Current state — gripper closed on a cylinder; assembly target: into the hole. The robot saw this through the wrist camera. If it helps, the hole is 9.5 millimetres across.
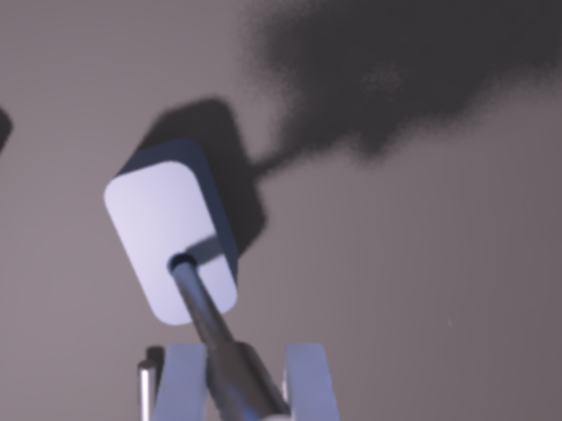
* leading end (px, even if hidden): (184, 273)
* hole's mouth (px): (183, 266)
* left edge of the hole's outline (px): (169, 263)
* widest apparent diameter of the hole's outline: 28 px
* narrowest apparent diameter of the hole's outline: 25 px
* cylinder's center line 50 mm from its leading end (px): (232, 369)
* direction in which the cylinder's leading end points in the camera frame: [-0.34, -0.40, 0.85]
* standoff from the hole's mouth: 6 mm
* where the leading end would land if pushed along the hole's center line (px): (186, 264)
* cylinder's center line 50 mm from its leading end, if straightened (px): (161, 368)
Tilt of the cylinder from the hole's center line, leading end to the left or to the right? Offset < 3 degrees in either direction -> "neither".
left
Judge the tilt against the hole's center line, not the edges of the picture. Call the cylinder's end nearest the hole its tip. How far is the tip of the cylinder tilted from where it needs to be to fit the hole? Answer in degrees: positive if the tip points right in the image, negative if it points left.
-20°
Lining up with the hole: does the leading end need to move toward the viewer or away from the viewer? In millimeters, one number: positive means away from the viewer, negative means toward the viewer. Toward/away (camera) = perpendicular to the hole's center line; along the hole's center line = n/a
1
